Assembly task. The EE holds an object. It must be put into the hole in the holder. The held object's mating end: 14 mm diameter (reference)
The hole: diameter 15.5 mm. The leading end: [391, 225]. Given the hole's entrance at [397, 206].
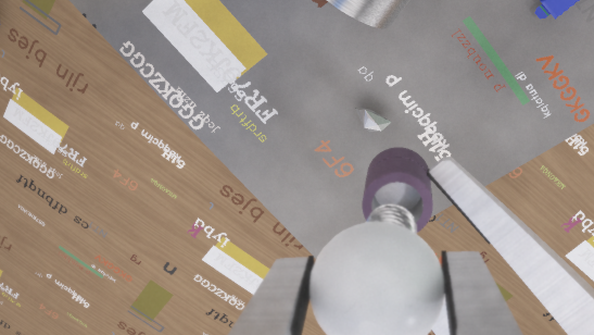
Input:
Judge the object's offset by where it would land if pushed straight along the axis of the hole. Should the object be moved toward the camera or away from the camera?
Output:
away from the camera
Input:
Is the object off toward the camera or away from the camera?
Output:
toward the camera
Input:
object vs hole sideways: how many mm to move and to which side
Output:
1 mm, right
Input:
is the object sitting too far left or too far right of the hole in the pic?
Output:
too far left
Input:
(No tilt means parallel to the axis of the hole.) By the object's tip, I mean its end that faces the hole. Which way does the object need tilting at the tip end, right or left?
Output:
Left
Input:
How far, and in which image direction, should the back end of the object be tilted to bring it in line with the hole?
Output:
5° to the right
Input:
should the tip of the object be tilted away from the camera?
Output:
yes
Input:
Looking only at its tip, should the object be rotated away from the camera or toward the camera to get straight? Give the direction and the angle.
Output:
Away from the camera, 3°
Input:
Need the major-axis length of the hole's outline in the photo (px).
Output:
51 px
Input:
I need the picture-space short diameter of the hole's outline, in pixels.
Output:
47 px
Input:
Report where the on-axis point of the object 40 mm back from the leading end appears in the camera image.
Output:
[372, 309]
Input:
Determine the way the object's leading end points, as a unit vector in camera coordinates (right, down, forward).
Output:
[0.15, -0.46, 0.88]
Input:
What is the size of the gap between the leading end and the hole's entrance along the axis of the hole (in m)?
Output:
0.018 m
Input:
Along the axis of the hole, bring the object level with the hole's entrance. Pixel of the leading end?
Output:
[392, 200]
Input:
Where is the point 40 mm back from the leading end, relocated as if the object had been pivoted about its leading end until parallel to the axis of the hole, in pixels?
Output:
[387, 301]
